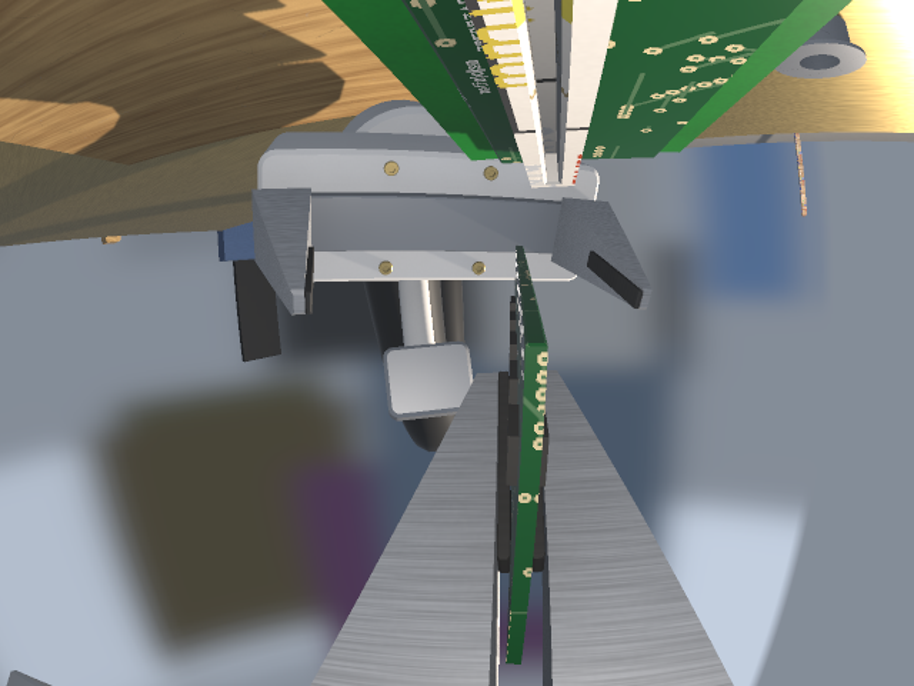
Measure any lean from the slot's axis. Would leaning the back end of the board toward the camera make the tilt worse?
No
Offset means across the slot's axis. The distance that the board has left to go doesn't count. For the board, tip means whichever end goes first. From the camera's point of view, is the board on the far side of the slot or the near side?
The far side
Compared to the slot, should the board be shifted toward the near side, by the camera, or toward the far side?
Toward the near side, 12 mm.
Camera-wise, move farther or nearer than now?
Nearer
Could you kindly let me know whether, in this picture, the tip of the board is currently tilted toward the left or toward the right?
The tip is tilted toward the right.
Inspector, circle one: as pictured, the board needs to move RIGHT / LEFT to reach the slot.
Right
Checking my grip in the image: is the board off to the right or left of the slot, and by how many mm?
Left, 5 mm
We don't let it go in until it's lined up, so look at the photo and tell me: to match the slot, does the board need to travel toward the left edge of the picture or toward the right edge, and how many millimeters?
Toward the right edge, 5 mm
